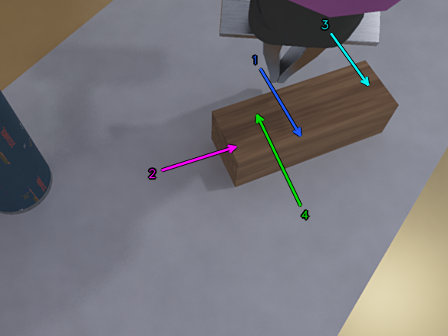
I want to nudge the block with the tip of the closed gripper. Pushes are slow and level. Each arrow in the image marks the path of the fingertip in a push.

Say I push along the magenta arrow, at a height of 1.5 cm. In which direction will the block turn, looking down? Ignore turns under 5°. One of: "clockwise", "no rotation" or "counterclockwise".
no rotation
